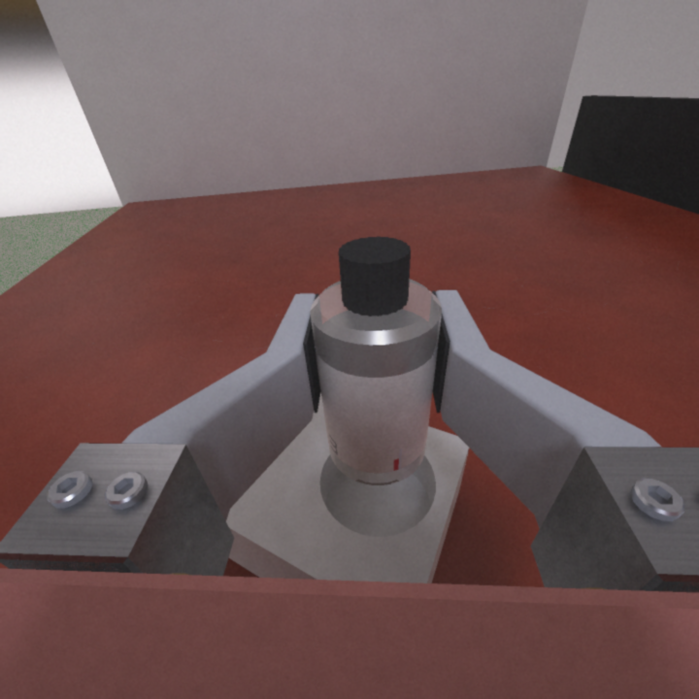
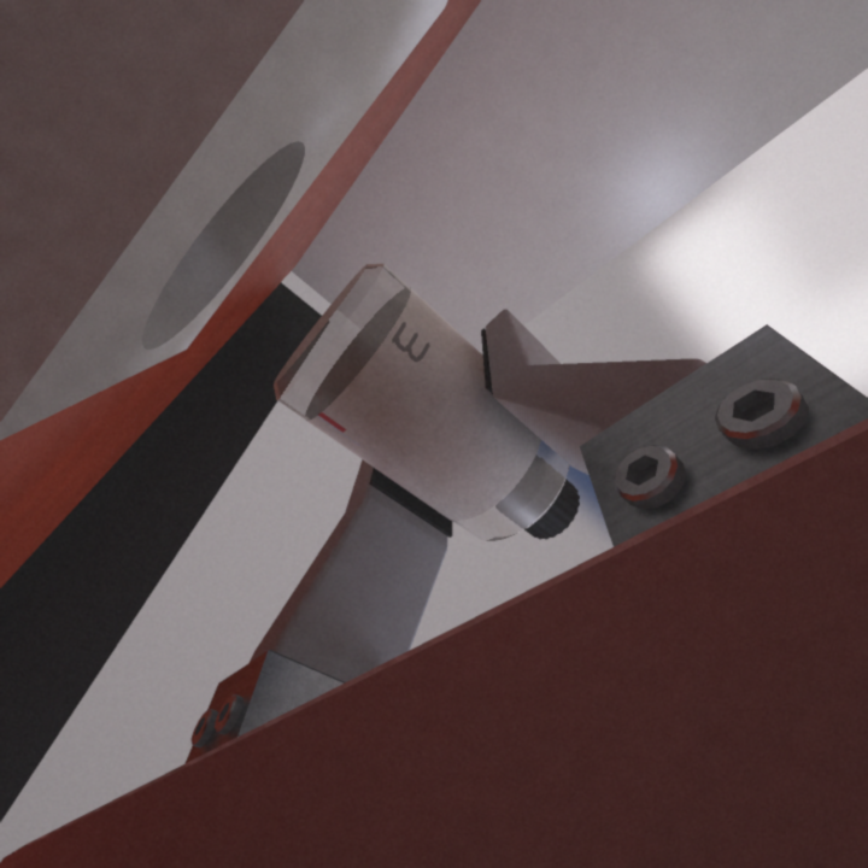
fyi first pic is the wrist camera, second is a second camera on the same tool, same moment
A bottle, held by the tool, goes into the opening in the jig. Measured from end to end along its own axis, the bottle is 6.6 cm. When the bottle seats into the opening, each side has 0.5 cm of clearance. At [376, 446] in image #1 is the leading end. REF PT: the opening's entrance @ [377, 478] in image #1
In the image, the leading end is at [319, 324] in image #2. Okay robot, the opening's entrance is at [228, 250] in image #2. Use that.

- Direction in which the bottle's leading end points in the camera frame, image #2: [-0.73, -0.57, -0.38]
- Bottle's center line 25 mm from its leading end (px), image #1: [376, 389]

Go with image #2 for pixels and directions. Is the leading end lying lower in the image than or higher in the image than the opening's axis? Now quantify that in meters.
0.0000 m
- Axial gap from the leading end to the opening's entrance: 0.0179 m
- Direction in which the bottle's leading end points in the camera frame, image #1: [0.05, 0.80, 0.60]
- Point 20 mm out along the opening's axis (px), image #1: [376, 442]
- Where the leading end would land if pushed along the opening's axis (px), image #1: [377, 478]
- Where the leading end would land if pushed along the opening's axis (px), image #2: [228, 250]
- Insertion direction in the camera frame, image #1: [0.05, 0.80, 0.60]
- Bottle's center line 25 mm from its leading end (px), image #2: [423, 407]

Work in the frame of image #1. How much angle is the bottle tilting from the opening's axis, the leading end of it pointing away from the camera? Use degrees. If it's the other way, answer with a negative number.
0
